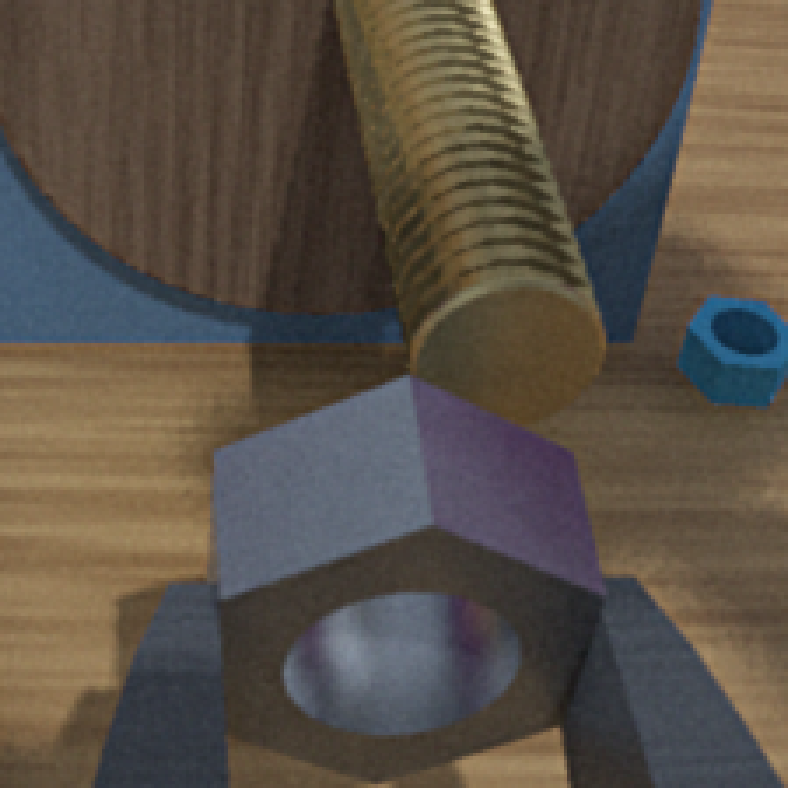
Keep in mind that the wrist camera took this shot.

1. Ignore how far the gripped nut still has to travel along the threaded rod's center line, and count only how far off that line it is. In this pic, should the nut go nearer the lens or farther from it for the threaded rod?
Nearer
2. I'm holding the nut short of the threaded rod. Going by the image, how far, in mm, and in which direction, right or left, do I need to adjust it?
11.5 mm, right
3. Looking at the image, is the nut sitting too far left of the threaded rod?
Yes
